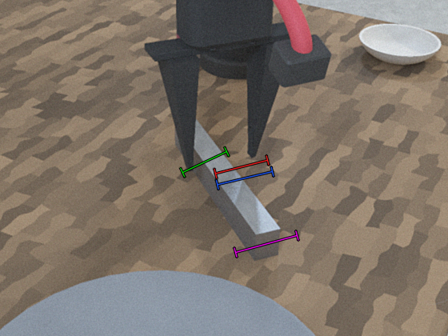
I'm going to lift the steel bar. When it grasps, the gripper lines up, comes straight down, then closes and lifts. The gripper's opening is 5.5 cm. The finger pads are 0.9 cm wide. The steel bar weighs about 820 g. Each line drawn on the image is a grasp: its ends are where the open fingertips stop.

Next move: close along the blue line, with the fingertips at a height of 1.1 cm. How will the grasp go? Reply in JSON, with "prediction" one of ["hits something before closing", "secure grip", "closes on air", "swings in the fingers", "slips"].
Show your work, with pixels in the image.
Open fingertips: (217, 184) and (272, 171)
Way in: a finger hits the steel bar at (215, 167).
Answer: {"prediction": "hits something before closing"}
